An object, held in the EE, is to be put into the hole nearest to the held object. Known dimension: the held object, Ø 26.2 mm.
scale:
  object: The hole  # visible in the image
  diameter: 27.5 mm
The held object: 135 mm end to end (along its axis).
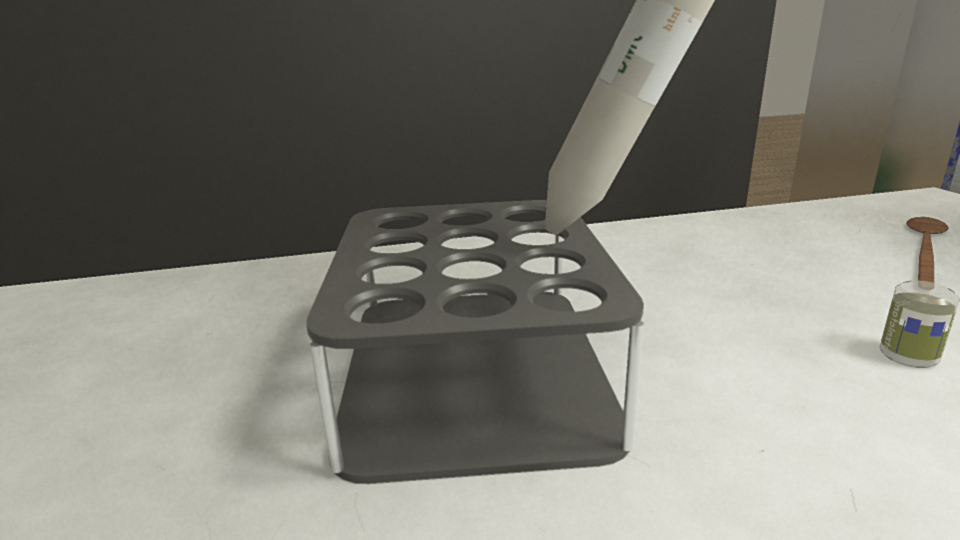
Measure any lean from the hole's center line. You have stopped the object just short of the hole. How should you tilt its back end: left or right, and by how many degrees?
Left, 26°
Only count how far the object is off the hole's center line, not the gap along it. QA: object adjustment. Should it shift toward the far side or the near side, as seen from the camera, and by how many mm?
Near side, 8.4 mm
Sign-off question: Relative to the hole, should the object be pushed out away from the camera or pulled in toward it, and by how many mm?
In toward the camera, 8.4 mm
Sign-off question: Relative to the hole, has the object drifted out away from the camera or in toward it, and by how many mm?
Out away from the camera, 8.4 mm
